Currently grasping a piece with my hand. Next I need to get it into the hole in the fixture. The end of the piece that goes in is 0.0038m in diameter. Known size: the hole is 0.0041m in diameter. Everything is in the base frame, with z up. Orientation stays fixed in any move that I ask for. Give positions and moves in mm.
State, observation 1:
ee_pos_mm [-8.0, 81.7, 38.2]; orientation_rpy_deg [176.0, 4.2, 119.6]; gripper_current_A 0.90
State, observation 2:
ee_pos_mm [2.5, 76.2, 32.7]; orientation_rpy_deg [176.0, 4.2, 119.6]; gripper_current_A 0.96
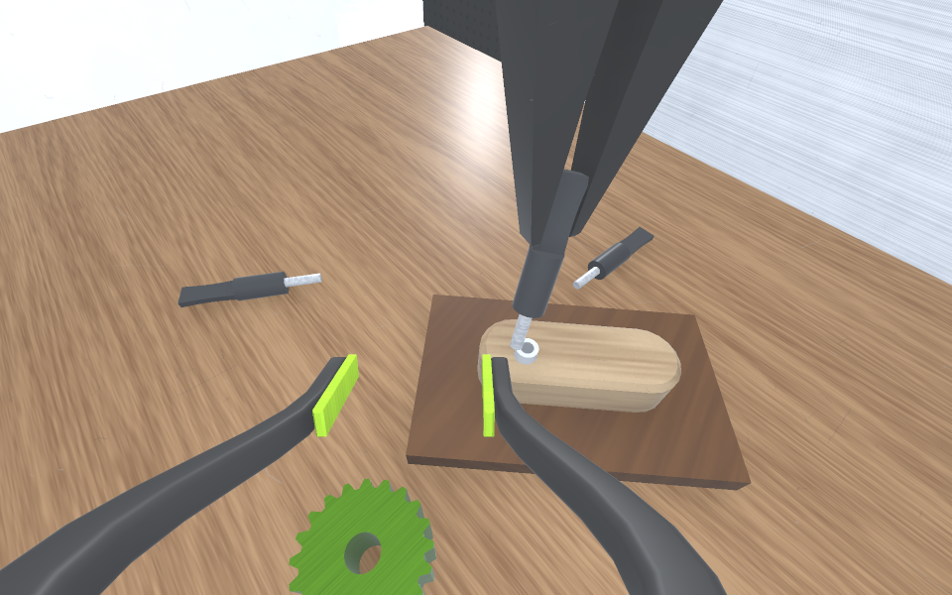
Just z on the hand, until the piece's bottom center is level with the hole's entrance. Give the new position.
[2.5, 76.2, 29.9]
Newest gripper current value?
0.96 A
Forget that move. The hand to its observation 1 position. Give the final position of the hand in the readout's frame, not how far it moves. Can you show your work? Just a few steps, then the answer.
Now at [2.5, 76.2, 32.7]
Move by [-10.5, 5.5, 5.5]
x: 2.5 - 10.5 = -8.0
y: 76.2 + 5.5 = 81.7
z: 32.7 + 5.5 = 38.2
=> [-8.0, 81.7, 38.2]
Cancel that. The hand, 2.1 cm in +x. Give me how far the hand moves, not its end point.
[21.0, 0.0, 0.0]
